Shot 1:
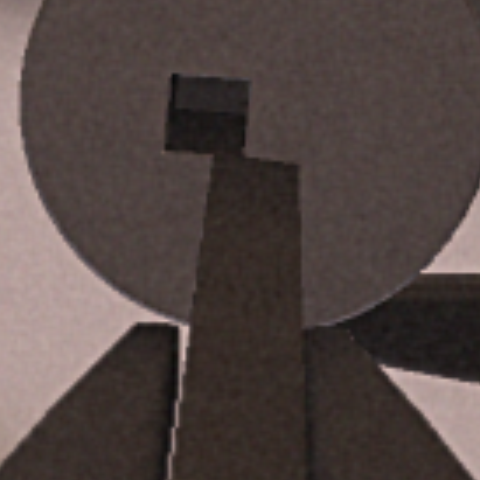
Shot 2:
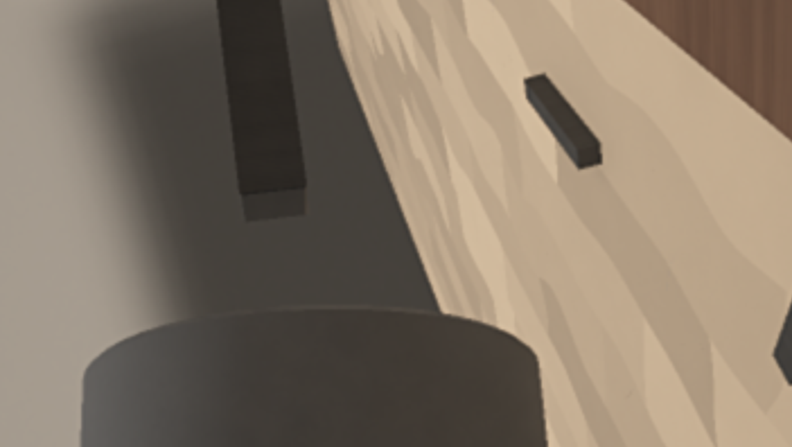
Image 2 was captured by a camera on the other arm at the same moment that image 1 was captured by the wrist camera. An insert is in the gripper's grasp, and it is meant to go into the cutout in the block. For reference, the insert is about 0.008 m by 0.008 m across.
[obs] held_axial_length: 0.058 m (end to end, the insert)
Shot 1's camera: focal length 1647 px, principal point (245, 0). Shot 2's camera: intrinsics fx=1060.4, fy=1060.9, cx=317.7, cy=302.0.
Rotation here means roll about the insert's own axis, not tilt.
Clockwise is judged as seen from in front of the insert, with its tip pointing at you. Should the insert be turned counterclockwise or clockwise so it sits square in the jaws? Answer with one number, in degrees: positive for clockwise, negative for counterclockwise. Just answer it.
7
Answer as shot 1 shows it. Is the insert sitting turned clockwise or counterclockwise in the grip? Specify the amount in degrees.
clockwise, 7°
